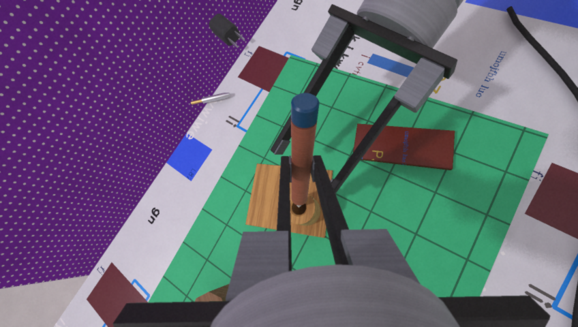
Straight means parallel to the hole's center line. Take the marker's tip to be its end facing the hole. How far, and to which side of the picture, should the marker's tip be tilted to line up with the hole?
13.4° to the right
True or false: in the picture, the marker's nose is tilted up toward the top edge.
False
